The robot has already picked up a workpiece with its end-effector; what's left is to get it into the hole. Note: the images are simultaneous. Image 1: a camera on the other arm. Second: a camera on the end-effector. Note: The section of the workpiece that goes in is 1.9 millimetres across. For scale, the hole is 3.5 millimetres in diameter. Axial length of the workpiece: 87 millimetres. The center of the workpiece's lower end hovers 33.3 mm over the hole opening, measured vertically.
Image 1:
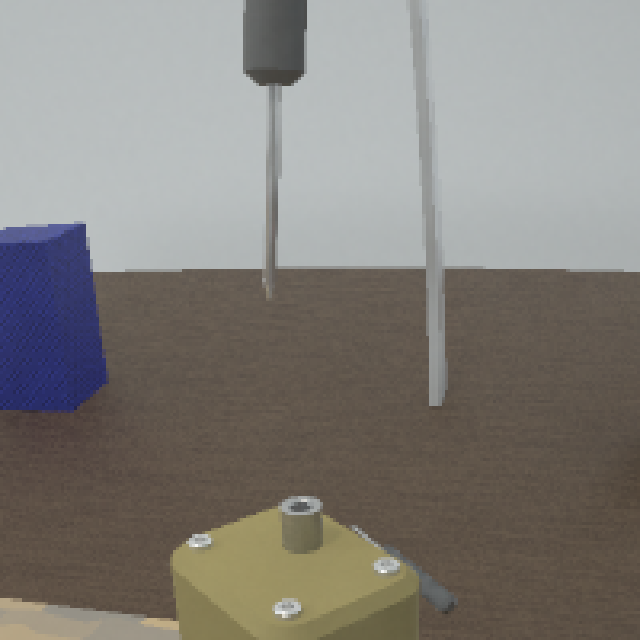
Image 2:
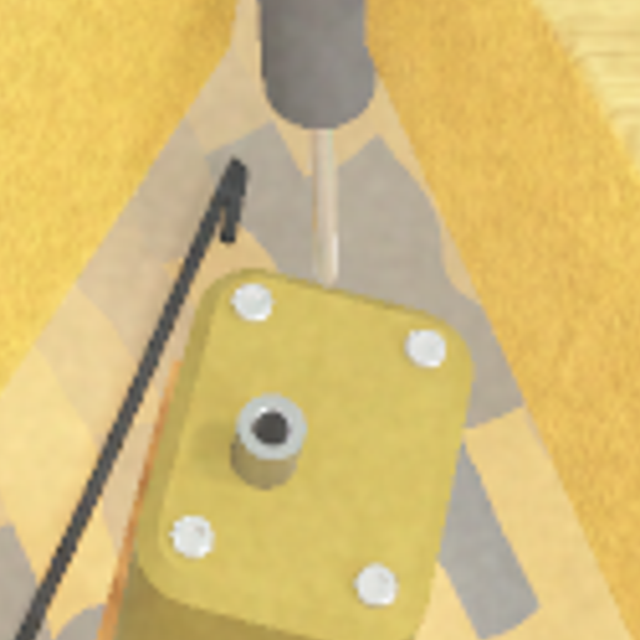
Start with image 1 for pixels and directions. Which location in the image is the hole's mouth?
(300, 505)
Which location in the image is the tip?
(269, 299)
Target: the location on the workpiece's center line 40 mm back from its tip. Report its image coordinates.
(275, 25)
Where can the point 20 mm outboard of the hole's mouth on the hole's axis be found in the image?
(292, 386)
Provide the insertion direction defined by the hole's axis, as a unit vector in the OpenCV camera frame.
[0.12, 0.91, 0.39]
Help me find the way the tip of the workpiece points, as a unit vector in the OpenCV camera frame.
[-0.01, 0.95, 0.31]
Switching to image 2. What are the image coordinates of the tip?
(327, 288)
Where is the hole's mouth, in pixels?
(272, 426)
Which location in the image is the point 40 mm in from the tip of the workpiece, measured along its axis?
(317, 32)
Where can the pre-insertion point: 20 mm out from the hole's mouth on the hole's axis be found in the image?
(299, 330)
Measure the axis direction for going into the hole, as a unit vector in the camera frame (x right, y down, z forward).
[-0.14, 0.63, 0.76]
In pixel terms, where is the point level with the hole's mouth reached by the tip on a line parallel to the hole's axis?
(279, 453)
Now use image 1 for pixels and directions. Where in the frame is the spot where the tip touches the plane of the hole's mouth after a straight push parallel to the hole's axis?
(285, 503)
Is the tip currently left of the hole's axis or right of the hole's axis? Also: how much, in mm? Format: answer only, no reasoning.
left, 2 mm
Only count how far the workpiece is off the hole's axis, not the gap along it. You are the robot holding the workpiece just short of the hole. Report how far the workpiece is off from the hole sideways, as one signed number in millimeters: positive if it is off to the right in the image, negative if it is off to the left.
-2 mm
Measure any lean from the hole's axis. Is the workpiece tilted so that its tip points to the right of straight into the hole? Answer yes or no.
no
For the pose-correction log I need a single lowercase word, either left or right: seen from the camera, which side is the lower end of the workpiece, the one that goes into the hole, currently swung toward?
left
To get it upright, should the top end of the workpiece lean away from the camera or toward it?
toward
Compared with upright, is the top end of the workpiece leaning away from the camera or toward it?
away
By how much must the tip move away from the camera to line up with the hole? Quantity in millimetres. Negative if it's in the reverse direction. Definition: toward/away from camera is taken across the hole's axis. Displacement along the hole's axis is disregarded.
-1
